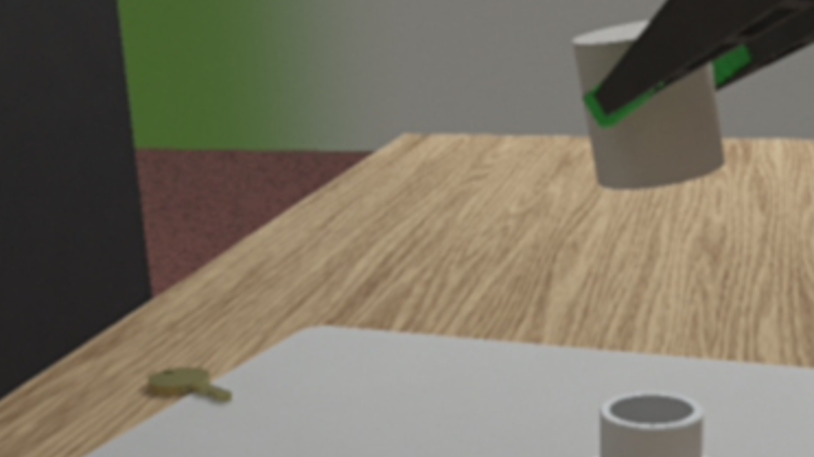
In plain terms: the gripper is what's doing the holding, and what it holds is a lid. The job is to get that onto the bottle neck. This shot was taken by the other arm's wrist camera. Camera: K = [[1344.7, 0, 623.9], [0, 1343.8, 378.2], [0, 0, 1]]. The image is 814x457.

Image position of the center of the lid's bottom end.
(660, 172)

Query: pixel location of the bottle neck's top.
(651, 409)

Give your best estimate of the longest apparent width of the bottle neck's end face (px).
100 px

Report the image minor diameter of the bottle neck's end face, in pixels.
35 px

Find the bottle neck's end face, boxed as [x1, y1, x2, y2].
[601, 392, 701, 427]

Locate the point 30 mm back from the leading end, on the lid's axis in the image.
(639, 36)

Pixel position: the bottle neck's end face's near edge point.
(651, 427)

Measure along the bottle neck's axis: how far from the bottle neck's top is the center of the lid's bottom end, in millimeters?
55 mm

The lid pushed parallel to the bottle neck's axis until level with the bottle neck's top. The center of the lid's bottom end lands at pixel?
(658, 403)

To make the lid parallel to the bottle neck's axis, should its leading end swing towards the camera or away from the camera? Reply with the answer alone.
Towards

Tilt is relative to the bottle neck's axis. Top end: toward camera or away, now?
toward

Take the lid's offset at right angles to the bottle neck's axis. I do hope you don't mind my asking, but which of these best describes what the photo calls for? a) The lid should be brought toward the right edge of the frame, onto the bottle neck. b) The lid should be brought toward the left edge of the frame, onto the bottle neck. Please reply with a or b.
b

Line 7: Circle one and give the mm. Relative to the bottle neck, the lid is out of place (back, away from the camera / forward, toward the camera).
Back, away from the camera, 4 mm

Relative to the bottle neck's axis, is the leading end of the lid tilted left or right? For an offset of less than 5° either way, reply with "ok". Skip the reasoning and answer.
Right

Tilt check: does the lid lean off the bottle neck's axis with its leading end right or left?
Right

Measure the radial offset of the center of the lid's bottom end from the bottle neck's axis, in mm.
4 mm
